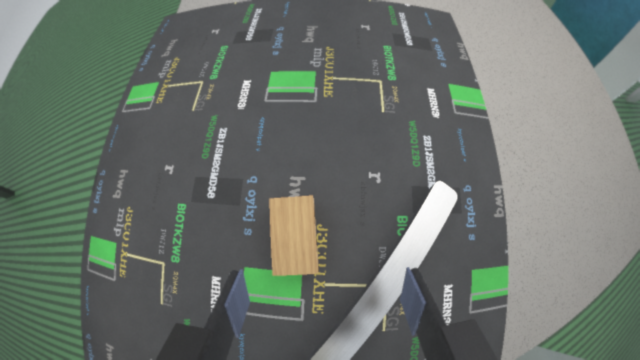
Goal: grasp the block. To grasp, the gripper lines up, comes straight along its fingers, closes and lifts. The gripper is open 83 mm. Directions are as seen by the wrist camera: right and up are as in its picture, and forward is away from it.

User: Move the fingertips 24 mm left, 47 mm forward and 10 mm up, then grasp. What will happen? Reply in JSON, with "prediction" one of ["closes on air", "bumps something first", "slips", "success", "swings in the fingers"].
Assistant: {"prediction": "success"}

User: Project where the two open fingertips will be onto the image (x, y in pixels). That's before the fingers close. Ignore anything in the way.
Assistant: [232, 244] and [349, 245]

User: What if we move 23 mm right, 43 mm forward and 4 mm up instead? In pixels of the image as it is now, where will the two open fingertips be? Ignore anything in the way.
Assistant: [295, 257] and [414, 253]

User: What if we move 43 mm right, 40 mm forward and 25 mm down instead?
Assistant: [325, 297] and [438, 288]

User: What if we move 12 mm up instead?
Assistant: [245, 264] and [404, 262]

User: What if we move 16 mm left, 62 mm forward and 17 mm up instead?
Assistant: [248, 231] and [358, 230]

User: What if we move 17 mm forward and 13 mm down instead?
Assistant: [256, 294] and [393, 292]

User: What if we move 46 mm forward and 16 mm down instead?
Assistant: [265, 280] and [381, 279]

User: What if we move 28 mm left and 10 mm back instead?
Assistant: [192, 287] and [353, 295]
